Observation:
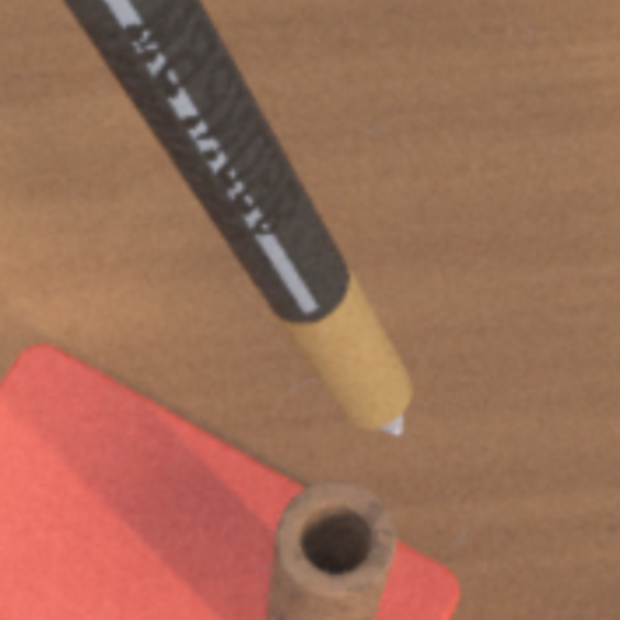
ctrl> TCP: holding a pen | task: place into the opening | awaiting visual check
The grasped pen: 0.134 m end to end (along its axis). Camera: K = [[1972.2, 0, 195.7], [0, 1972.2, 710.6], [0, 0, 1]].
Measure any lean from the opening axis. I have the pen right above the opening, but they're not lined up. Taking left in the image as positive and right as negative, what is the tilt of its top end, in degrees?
17.3°
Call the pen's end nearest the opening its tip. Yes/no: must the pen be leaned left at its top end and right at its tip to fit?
no
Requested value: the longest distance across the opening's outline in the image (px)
73
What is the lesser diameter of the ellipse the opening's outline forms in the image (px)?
69
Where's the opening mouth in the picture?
(336, 537)
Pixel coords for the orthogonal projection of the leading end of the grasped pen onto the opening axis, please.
(347, 487)
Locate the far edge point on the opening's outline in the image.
(344, 504)
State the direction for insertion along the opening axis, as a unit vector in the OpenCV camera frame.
[0.00, 0.24, 0.97]
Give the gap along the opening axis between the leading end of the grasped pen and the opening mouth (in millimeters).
18.6
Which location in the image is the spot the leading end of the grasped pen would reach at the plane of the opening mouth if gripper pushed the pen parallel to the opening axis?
(383, 484)
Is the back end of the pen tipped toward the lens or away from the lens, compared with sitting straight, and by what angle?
Toward the lens, 5.1°
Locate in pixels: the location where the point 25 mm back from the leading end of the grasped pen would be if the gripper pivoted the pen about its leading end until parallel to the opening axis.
(420, 344)
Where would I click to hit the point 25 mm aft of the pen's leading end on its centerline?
(348, 351)
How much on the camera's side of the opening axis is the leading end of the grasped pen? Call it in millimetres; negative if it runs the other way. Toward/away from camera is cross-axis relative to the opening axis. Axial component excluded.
-8.6
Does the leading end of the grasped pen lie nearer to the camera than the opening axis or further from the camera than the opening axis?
Further
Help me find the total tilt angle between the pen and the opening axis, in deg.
18.0
